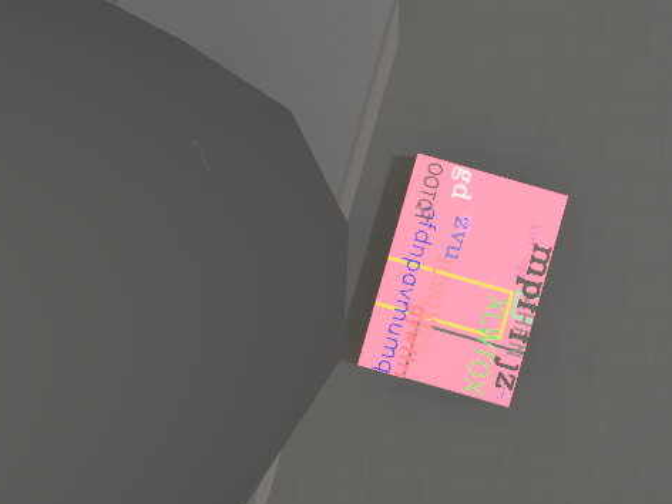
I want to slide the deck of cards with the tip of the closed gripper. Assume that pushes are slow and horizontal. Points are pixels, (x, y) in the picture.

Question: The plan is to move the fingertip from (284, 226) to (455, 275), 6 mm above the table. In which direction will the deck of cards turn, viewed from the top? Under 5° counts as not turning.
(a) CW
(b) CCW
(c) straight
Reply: c
